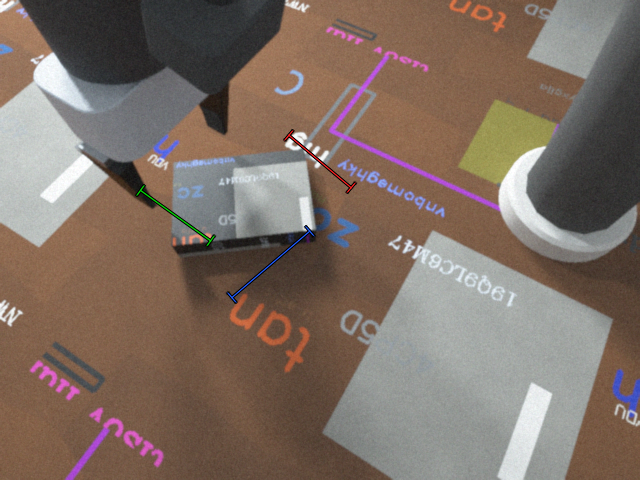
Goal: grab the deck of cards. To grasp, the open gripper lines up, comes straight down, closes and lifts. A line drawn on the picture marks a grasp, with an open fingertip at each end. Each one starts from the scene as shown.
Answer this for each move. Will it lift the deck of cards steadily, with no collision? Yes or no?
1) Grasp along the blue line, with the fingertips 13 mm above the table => No
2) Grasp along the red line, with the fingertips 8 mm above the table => No
